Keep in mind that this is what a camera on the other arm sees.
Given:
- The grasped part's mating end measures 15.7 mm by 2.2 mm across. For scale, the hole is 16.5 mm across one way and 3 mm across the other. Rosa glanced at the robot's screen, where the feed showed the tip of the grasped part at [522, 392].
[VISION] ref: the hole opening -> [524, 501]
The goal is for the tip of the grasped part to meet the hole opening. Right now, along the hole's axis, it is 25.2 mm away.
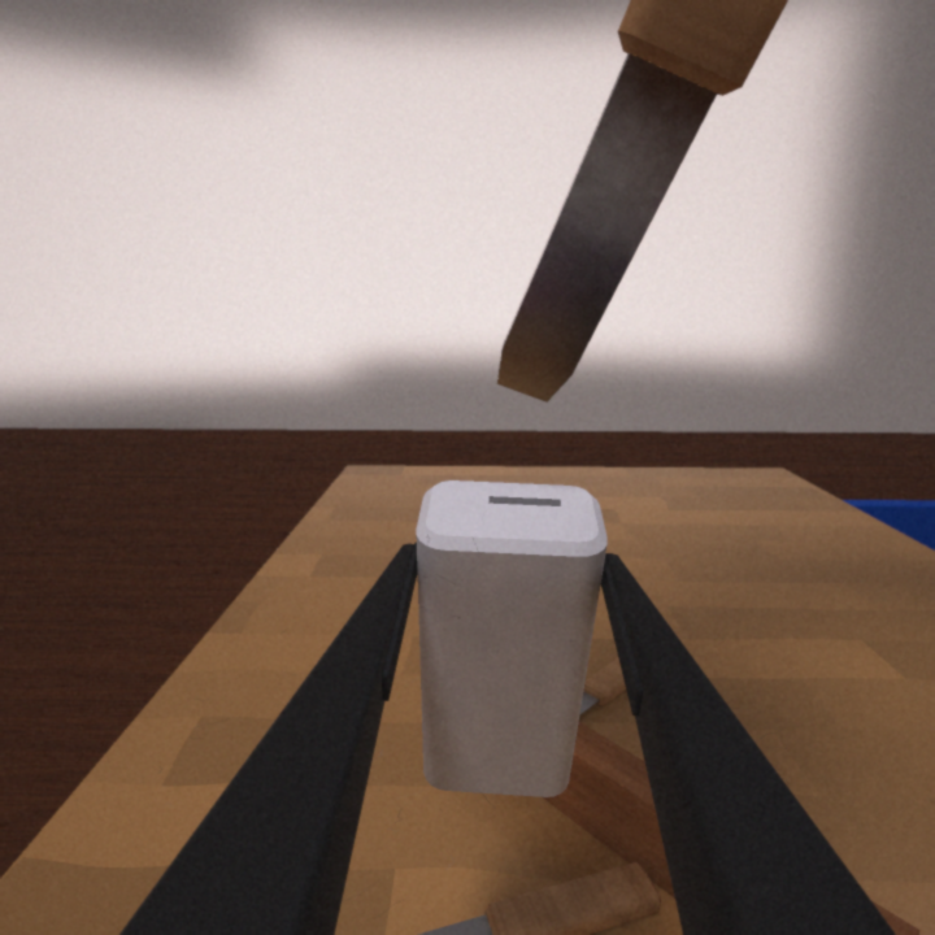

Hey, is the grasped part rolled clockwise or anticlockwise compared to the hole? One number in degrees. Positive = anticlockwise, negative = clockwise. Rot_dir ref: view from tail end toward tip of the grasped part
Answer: 0
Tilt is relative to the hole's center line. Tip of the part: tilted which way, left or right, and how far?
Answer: 20° to the left
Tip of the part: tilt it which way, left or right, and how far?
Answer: 20° to the right
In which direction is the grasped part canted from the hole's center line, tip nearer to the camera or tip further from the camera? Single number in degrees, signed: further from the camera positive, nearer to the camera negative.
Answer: 3
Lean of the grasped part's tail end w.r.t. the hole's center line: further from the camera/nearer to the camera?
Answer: nearer
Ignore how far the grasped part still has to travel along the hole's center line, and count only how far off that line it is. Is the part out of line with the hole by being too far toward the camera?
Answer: No
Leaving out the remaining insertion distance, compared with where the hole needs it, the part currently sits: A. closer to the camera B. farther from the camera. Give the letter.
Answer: B
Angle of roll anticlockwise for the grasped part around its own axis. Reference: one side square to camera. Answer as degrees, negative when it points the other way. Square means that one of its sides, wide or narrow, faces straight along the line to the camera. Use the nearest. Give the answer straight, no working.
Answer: 11
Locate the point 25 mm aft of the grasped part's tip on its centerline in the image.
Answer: [573, 284]
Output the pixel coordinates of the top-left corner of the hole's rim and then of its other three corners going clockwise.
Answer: [488, 496], [560, 499], [561, 506], [488, 503]
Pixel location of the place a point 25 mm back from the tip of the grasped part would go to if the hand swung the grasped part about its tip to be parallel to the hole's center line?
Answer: [530, 272]
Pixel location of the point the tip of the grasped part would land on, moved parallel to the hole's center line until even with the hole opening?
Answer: [515, 491]
